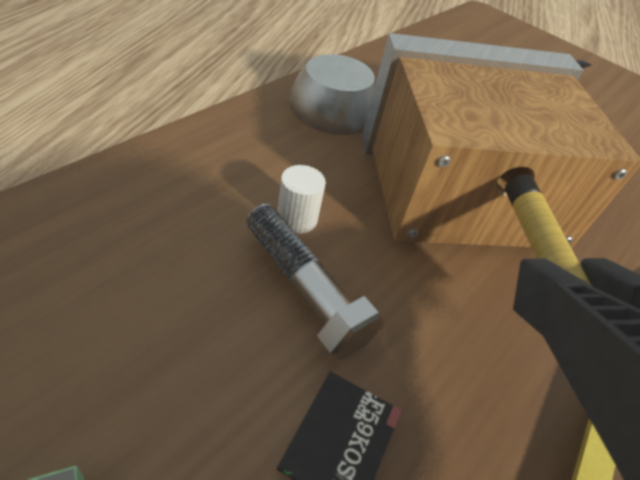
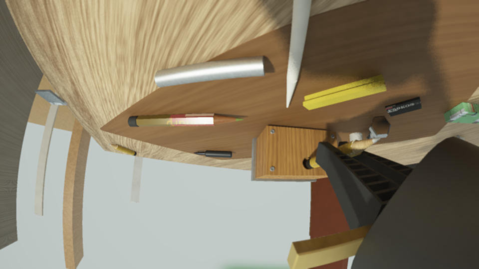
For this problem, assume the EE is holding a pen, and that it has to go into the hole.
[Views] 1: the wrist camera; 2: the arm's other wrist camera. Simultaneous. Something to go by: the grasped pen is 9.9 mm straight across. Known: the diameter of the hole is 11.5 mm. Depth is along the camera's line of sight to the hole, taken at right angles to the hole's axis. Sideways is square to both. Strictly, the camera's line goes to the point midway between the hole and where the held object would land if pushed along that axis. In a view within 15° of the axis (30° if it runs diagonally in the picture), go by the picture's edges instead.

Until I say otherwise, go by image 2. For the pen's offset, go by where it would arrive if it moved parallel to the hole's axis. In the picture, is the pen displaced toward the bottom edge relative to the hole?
Yes
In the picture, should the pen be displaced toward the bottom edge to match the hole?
No
